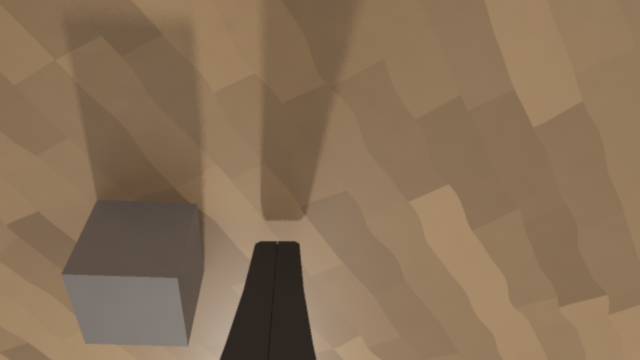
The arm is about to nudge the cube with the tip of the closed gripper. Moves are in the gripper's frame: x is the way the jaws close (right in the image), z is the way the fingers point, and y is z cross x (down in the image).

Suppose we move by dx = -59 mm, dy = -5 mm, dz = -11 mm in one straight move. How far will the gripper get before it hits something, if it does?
About 13 mm

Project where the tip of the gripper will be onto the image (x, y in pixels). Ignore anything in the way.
(13, 266)

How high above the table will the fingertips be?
15 mm

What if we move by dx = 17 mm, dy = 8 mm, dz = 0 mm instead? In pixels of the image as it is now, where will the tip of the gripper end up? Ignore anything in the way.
(346, 270)

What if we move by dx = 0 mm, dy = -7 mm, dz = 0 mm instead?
(276, 226)
